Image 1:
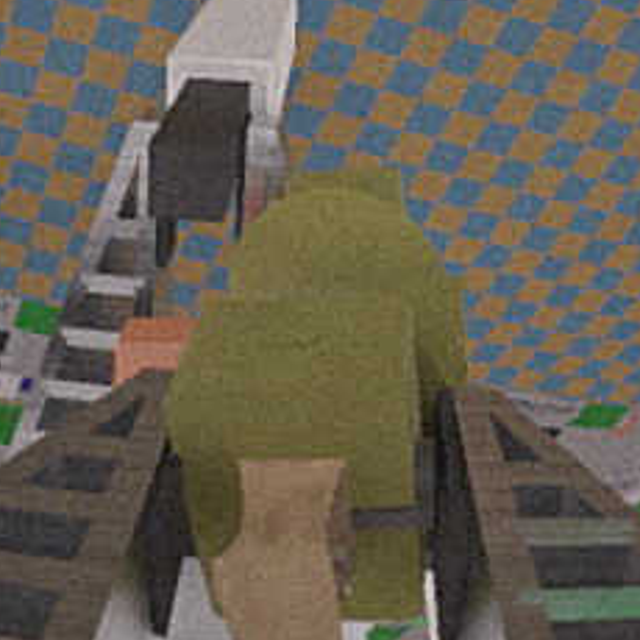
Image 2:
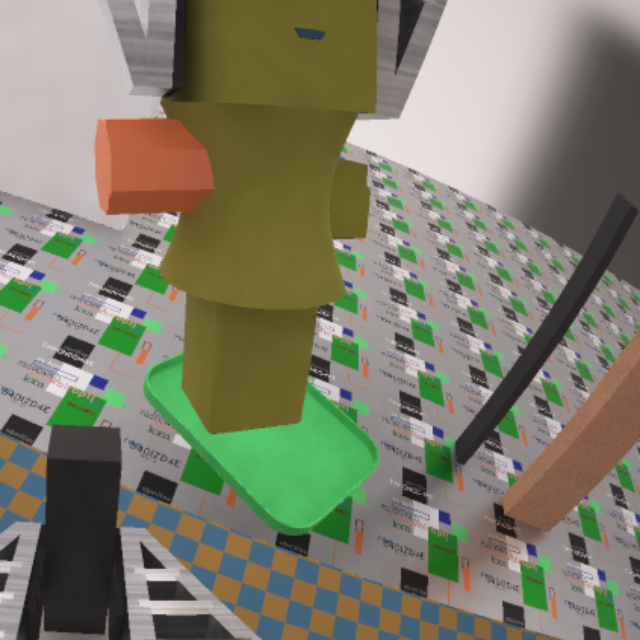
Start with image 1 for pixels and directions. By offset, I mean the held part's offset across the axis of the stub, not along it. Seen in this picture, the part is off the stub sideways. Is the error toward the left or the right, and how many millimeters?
Toward the right, 25.8 mm

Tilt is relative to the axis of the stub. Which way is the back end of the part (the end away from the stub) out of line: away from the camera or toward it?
Away from the camera

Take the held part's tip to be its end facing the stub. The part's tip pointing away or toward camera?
toward

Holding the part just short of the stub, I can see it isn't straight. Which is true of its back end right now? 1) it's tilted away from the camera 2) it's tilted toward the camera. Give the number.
1

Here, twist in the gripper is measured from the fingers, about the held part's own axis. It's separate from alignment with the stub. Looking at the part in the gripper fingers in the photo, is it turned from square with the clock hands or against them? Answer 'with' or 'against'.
against

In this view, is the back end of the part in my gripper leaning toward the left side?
Yes

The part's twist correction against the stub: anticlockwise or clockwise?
The twist correction is clockwise.
